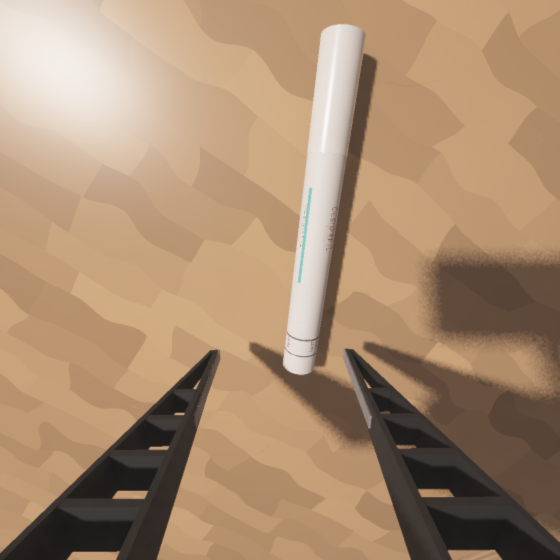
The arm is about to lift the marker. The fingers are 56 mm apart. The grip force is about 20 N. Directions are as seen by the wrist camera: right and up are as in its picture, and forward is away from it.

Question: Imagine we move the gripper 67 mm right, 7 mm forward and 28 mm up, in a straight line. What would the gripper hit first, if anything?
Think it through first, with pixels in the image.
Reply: Path of the gripper's tip: [281, 353] to [420, 291]
Height above the table: 22 mm to 6 mm
After 37 mm, a finger hits the marker at [293, 326].
Answer: The marker

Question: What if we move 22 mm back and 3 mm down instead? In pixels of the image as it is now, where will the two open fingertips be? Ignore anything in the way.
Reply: [207, 376] and [356, 375]

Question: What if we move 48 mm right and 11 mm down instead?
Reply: [324, 378] and [447, 377]
